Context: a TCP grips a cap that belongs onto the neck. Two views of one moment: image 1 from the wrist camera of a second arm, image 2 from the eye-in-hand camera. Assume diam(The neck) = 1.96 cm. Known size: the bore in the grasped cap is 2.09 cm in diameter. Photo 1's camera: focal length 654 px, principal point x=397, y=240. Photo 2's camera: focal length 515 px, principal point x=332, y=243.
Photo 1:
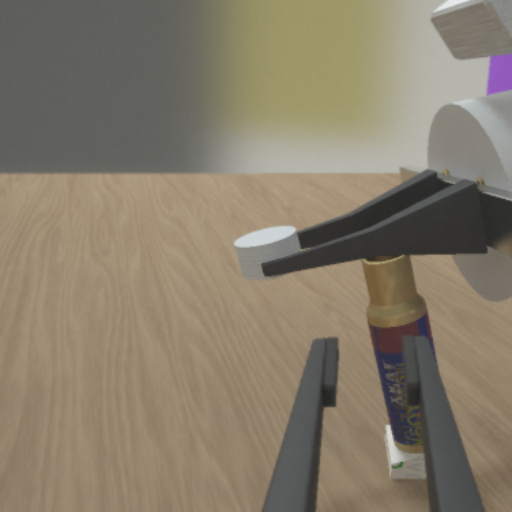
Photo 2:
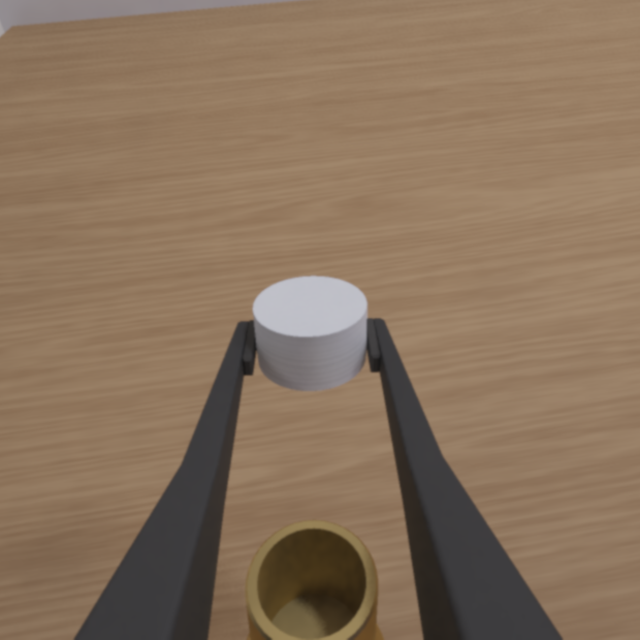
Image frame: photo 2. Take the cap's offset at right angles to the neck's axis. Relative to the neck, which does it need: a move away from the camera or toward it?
toward
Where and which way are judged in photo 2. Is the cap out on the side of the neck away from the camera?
Yes
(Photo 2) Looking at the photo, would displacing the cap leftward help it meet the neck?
Yes
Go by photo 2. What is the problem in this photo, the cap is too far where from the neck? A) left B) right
B
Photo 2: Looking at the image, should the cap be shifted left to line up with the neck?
Yes
